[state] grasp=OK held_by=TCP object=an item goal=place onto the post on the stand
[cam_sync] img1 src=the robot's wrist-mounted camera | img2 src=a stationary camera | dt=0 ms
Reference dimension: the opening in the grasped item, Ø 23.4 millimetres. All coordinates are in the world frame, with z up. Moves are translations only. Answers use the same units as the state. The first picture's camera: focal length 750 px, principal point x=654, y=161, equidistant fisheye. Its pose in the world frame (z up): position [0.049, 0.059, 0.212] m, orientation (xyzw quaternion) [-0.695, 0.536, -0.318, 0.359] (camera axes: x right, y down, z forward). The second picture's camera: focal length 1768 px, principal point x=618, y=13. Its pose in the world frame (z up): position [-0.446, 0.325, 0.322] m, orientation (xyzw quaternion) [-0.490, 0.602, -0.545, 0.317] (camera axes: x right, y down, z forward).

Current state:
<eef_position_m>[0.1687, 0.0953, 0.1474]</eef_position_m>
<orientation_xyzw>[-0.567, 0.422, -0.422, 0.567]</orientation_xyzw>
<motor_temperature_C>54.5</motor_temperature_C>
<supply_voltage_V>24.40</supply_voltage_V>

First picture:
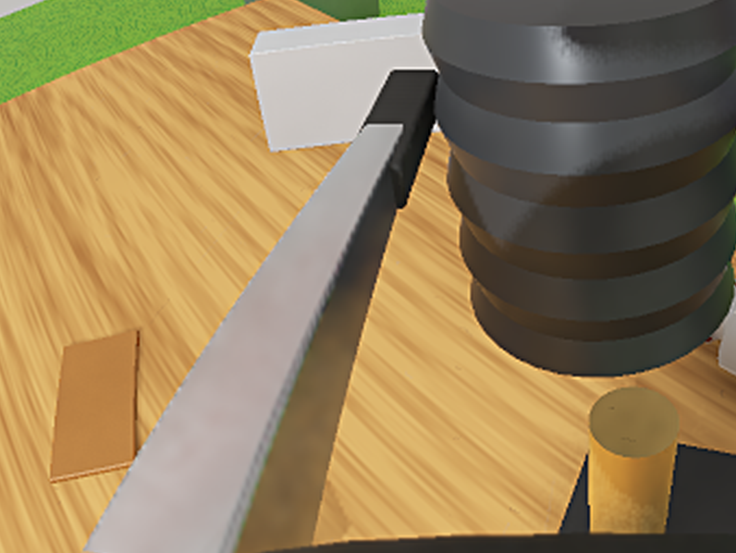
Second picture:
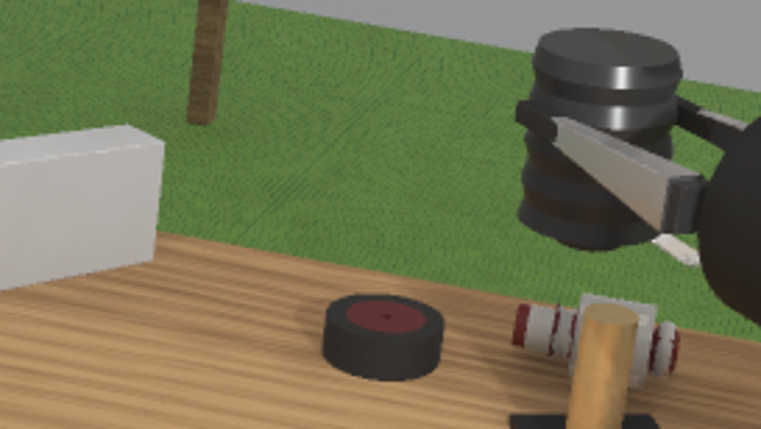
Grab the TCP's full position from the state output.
[0.1687, 0.0953, 0.1474]

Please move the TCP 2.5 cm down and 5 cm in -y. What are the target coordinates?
[0.1687, 0.0453, 0.1224]
